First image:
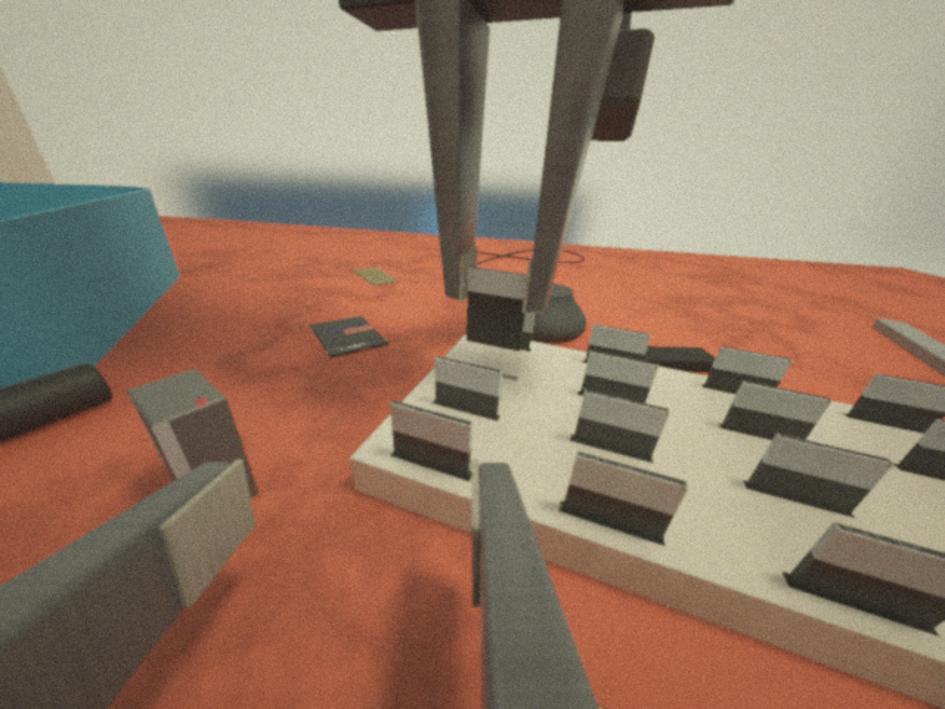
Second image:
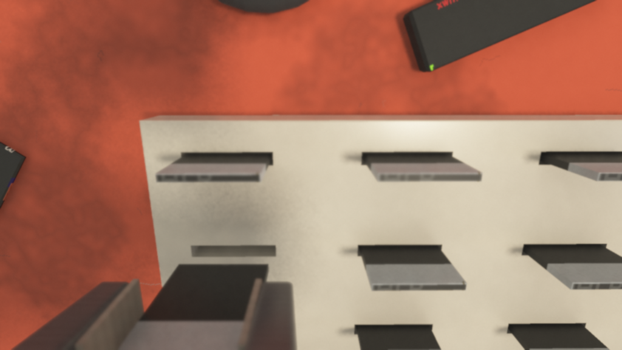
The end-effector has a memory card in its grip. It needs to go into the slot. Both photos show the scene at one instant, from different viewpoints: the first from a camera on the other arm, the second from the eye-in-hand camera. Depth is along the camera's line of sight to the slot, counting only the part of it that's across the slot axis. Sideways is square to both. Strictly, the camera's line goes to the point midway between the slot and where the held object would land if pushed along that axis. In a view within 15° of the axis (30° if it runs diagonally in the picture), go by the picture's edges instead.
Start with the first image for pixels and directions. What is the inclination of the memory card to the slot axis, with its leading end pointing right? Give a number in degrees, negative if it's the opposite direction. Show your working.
Leading end at (492, 345)
30 mm back along its center line: (498, 275)
If it were straight, that would be at (499, 276)
The difference has a component of 0.7 px left
At about 2.6 px/mm, that's 0.7 / 2.6 = 0.3 mm
Its tail end leans asin(0.3 / 30) = 1° that way, so its leading end points right
Answer: 1
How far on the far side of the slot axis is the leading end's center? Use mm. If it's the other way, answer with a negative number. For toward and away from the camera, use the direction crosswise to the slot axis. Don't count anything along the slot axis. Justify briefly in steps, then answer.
The first image: leading end at (492, 345), slot at (489, 372)
The second image: leading end at (224, 267), slot at (233, 251)
Let g be the gap along the axis, d the offset away from the first image's camera, and s the offset to the right in the first image
s ≈ 0.6 mm
In the first image it looks 11.4 mm out along the axis: 0.86 g + 0.51 d = 11.4
In the second image it looks 4.7 mm out along the axis: 0.51 g - 0.67 d - 0.54 s = 4.7
Solving: g = 12.2 mm, d = 1.8 mm
Answer: 1.8
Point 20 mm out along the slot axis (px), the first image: (492, 330)
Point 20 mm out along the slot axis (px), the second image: (216, 290)
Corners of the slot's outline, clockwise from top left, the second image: (190, 245), (275, 245), (276, 256), (191, 257)
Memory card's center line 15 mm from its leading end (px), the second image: (207, 302)
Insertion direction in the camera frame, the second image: [-0.01, -0.27, 0.96]
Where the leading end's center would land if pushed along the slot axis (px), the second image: (233, 245)
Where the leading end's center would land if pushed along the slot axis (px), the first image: (490, 370)
